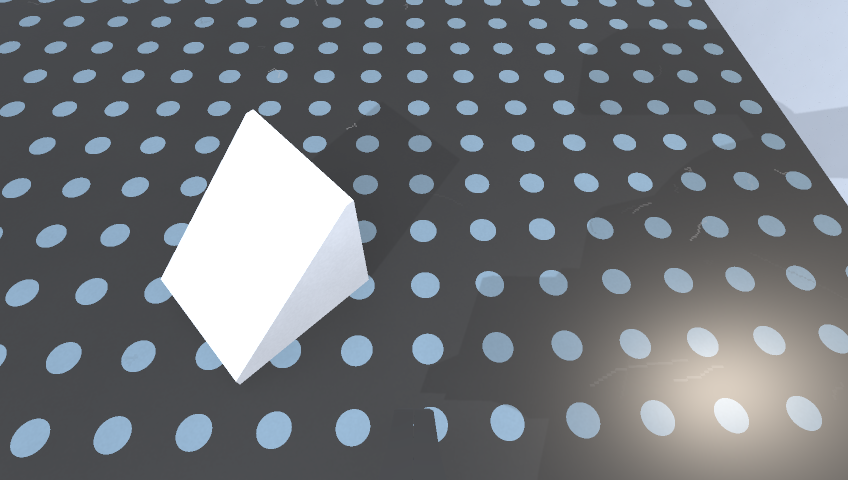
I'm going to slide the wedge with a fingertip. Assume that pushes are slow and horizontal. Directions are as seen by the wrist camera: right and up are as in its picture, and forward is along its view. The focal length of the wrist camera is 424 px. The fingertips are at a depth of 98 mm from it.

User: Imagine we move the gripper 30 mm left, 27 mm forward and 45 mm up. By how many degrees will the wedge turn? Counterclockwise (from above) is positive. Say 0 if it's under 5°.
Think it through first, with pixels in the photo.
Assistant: The push goes from [413, 414] to [315, 223].
In the photo, it goes mostly up.
The center of mass is at [273, 245]. Projected to the push's height, it's at [278, 254].
The push's line passes right of the center of mass.
Pushing up, right of the center of mass, turns it counterclockwise.
Answer: 34
